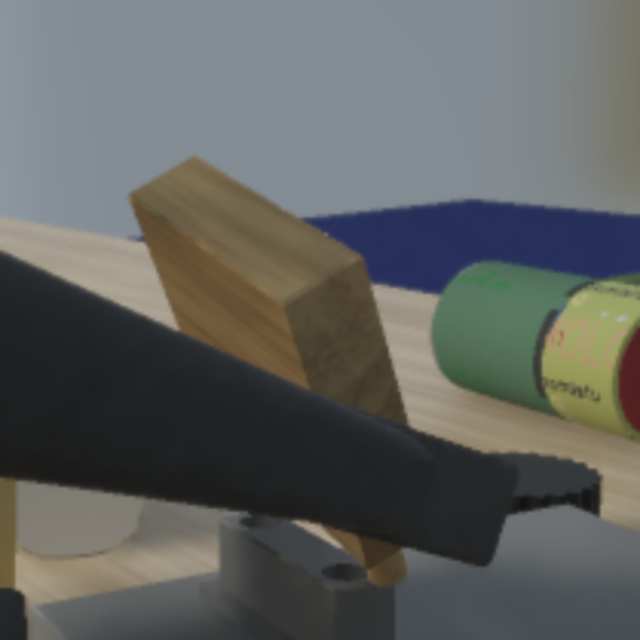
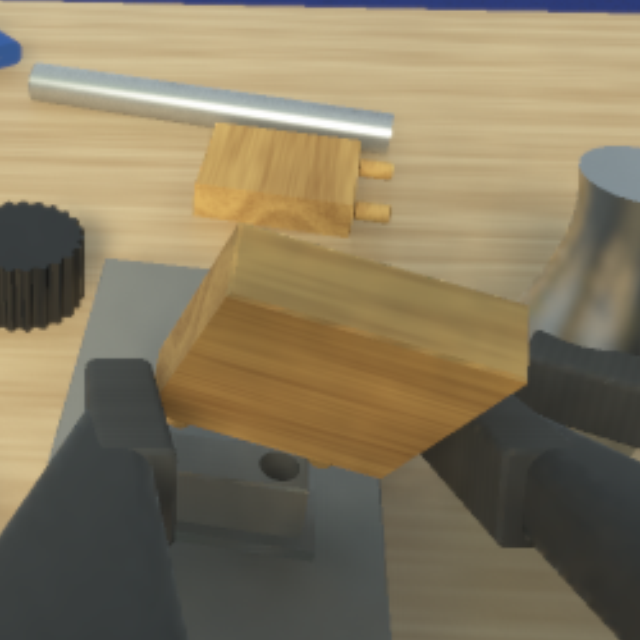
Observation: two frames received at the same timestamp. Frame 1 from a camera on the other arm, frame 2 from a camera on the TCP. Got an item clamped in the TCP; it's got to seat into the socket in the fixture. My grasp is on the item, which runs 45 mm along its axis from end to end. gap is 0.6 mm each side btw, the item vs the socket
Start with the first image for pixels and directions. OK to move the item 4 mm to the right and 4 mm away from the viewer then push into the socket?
Not yet. That move goes the wrong way. Tilt the item's upper end 14° to the right and 26° away from the viewer, pivoting on its tip. Shift the item 4 mm to the left and 4 mm away from the viewer. Then guide it straight in.

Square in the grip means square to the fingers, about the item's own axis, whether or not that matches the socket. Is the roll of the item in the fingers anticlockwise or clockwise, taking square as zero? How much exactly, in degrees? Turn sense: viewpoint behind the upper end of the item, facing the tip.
14° clockwise
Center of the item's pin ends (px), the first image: (338, 529)
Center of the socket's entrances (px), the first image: (300, 545)
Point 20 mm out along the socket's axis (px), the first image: (300, 386)
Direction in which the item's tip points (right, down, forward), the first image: [0.33, 0.73, 0.59]
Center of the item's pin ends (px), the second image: (248, 434)
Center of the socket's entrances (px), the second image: (205, 455)
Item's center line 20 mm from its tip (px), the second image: (298, 384)
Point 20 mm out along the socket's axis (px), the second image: (216, 345)
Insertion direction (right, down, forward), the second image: [0.00, 0.84, 0.55]
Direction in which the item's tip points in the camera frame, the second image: [-0.15, 0.47, 0.87]
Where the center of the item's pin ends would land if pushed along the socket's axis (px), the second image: (245, 451)
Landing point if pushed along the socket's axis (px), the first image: (337, 557)

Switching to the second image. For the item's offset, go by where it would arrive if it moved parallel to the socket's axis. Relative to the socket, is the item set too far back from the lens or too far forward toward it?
Too far back from the lens, 2 mm.

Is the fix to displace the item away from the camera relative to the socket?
No

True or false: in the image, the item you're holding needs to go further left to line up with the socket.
True

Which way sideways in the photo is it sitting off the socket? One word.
right
